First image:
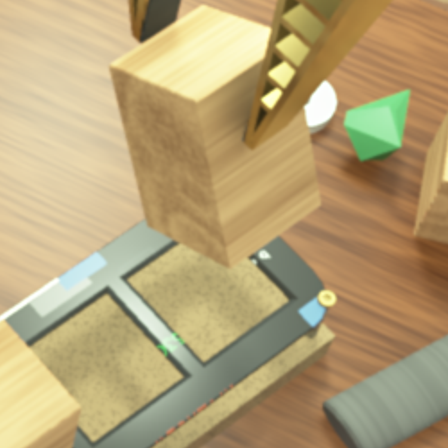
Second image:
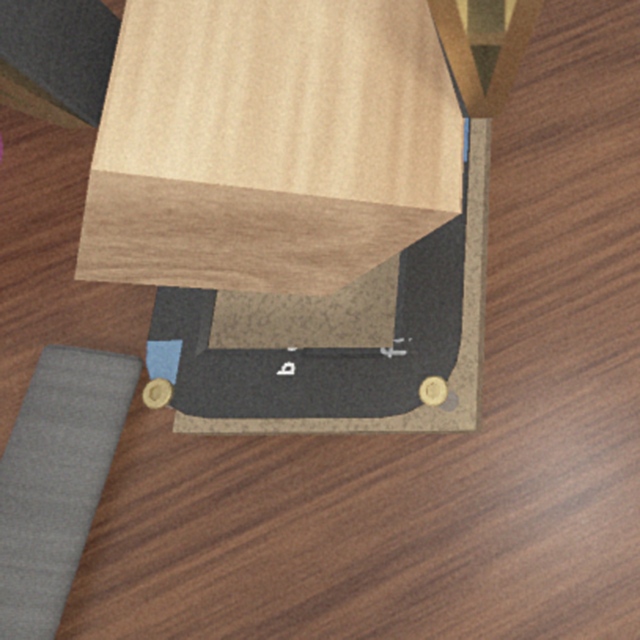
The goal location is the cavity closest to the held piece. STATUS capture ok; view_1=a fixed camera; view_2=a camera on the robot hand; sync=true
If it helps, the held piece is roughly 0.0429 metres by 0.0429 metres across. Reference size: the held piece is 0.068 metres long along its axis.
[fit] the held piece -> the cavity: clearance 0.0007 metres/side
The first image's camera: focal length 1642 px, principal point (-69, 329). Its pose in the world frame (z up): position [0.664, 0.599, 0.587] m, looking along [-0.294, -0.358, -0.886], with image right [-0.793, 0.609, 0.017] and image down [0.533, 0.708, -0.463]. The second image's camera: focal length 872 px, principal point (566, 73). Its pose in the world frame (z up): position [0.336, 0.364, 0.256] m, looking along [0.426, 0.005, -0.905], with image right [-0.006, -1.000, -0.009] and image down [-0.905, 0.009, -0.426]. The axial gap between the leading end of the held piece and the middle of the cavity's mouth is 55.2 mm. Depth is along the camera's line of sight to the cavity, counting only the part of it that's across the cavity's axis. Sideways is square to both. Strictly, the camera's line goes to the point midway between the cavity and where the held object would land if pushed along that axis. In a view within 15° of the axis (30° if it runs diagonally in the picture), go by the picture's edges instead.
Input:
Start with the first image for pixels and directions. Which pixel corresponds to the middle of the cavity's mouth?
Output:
(208, 288)

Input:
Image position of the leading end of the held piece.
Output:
(233, 216)

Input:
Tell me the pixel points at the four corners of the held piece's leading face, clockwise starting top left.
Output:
(149, 227), (235, 168), (319, 206), (230, 269)

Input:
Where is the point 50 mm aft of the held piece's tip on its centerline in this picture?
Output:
(208, 96)

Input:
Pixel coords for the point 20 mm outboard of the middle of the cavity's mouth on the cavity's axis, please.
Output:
(217, 261)

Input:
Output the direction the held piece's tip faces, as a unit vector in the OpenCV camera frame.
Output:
[0.27, 0.75, 0.60]

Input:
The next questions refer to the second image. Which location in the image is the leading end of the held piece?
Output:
(225, 175)

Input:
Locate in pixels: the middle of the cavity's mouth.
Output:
(309, 254)

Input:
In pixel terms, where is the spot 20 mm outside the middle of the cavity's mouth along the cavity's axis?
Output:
(285, 233)

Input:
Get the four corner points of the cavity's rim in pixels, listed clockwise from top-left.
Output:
(234, 169), (405, 168), (392, 346), (205, 348)

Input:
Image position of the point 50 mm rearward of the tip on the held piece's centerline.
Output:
(282, 80)

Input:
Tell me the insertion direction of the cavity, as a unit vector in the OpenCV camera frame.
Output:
[0.01, 0.43, 0.90]

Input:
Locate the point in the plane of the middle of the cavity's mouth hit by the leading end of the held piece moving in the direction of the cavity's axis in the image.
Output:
(305, 246)

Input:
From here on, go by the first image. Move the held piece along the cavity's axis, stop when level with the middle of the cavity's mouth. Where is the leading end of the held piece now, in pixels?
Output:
(206, 292)

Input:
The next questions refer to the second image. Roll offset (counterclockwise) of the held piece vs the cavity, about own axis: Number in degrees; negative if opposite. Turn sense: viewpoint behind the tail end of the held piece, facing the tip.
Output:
+1

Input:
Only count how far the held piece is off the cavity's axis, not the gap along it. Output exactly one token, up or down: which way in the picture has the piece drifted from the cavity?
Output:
up

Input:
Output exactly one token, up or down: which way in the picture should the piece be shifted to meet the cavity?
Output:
down

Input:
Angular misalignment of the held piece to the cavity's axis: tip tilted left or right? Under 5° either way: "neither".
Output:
left

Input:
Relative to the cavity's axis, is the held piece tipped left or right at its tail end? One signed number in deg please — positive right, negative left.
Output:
+29
